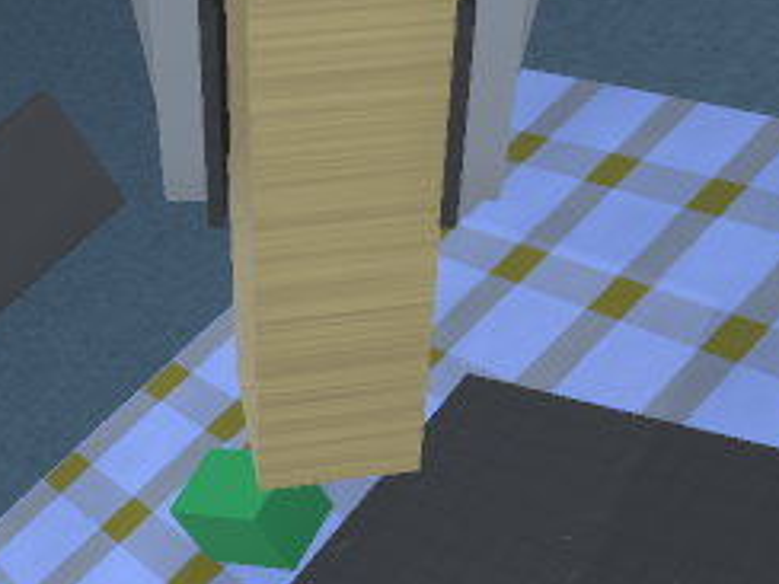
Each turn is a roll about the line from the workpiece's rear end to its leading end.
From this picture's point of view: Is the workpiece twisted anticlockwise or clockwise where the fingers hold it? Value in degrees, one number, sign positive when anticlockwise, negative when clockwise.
9
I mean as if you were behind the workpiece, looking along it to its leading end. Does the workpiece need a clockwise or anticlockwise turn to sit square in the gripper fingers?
clockwise
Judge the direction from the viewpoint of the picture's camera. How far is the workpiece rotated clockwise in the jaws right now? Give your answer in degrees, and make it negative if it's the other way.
-9
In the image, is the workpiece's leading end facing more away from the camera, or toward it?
away
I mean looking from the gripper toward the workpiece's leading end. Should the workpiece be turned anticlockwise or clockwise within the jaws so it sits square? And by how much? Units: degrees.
9° clockwise
